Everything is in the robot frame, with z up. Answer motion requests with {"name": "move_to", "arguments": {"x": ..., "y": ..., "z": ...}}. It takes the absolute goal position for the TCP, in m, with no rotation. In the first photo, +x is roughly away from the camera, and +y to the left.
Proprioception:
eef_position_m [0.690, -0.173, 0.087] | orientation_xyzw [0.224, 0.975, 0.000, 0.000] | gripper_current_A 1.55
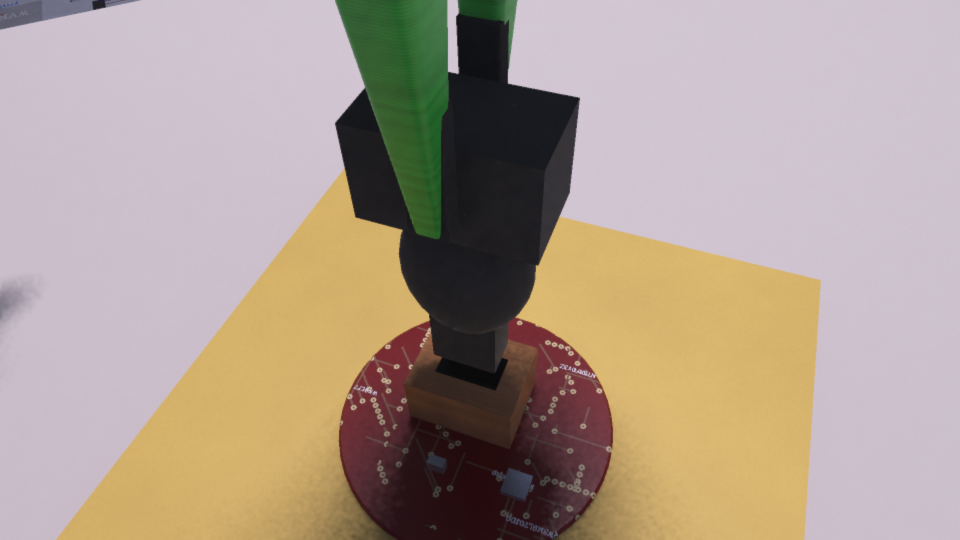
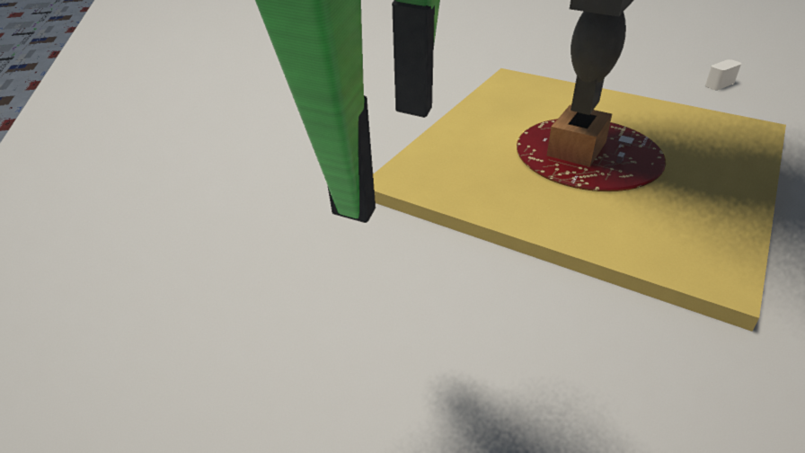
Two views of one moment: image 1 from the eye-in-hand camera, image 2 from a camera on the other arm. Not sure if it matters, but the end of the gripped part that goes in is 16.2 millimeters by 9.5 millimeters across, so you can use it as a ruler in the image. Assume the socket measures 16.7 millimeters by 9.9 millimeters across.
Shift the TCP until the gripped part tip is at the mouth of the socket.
{"name": "move_to", "arguments": {"x": 0.690, "y": -0.173, "z": 0.080}}
